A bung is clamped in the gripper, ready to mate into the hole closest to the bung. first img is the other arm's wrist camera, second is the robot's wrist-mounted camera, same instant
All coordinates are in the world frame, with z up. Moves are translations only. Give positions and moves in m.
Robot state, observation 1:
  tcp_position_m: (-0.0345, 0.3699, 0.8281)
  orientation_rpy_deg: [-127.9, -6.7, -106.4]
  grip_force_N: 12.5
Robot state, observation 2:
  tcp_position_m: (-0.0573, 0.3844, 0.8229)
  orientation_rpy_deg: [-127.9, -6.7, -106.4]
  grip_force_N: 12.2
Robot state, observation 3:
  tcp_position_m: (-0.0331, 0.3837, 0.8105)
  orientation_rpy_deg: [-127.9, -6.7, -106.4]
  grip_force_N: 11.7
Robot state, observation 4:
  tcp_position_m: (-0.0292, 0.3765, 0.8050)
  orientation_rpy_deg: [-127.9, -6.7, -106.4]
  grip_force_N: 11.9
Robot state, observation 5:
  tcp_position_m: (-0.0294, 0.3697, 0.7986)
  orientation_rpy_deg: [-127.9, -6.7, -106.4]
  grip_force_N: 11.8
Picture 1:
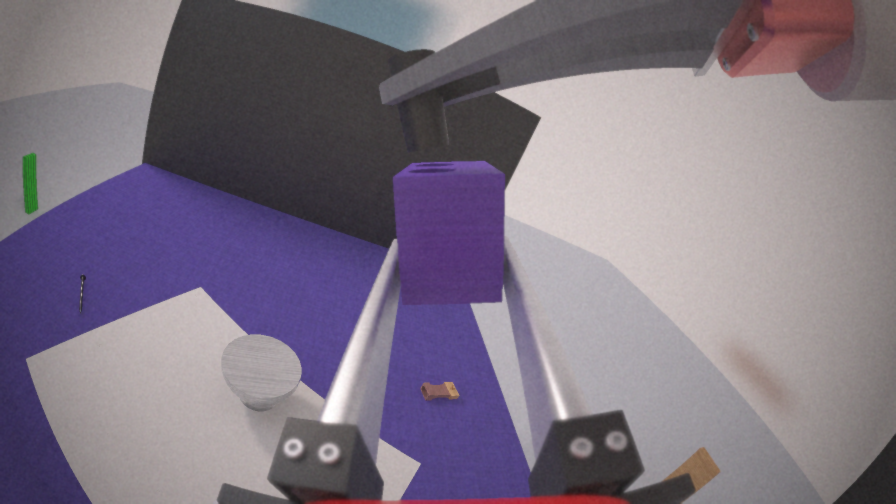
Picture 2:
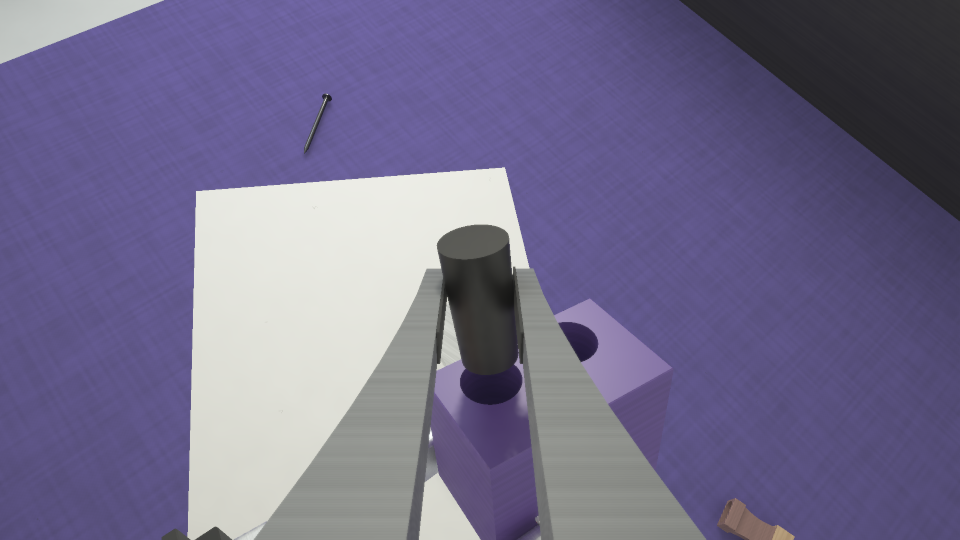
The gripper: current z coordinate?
0.7986 m
